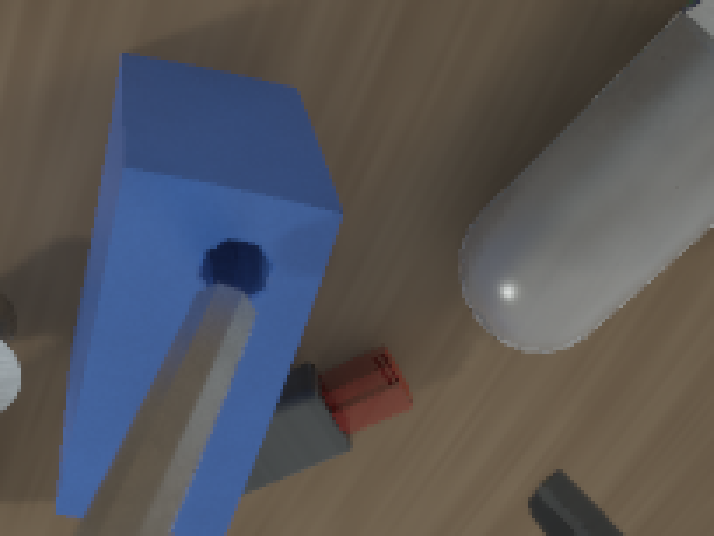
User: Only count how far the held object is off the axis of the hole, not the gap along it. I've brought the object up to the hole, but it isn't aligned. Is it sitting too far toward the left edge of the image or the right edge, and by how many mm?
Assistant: The left edge, 2 mm
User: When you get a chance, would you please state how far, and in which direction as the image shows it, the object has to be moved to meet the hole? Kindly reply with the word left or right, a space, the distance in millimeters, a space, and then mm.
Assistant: right 2 mm
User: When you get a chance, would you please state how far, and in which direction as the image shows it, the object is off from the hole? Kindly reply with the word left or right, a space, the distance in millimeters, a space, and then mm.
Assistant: left 2 mm
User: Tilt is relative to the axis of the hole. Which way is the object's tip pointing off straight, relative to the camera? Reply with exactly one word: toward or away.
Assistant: away
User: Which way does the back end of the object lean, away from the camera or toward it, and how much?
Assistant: Toward the camera, 6 degrees.
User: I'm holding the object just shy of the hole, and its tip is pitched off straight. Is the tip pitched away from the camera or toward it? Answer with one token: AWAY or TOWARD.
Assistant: AWAY
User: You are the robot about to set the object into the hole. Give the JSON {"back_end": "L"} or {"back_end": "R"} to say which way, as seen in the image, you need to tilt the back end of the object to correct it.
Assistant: {"back_end": "R"}
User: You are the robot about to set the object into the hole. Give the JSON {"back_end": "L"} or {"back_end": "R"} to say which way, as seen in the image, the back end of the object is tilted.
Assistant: {"back_end": "L"}
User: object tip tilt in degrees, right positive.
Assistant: 15
